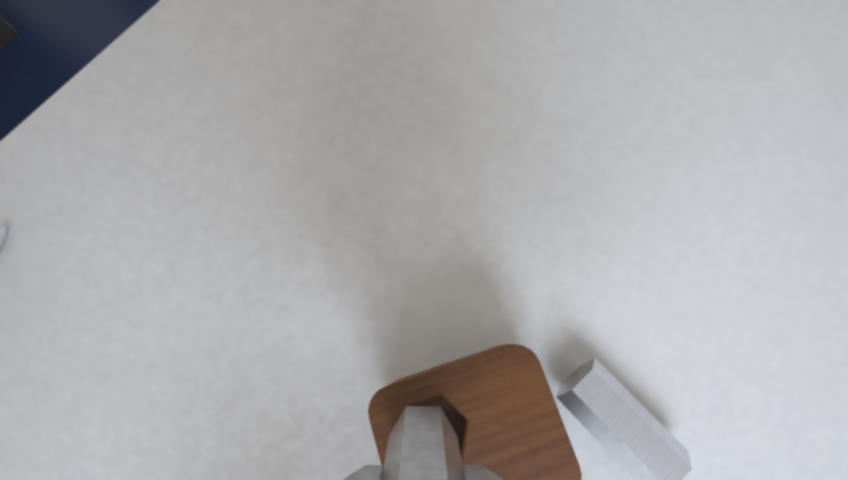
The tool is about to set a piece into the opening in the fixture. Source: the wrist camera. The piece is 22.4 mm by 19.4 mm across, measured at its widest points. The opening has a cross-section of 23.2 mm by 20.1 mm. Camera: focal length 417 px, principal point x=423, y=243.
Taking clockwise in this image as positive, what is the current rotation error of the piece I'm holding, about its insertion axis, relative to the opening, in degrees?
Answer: +19°

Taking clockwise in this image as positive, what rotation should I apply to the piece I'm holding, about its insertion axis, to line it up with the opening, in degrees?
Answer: -19°

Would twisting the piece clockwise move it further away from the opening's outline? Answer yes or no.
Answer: Yes

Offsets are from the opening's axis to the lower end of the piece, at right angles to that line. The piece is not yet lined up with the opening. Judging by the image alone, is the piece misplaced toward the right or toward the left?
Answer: Toward the left

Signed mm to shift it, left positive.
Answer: -3.7 mm

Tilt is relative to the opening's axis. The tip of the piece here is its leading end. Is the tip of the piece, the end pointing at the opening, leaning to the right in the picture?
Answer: No

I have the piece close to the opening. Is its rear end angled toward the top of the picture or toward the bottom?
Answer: Bottom
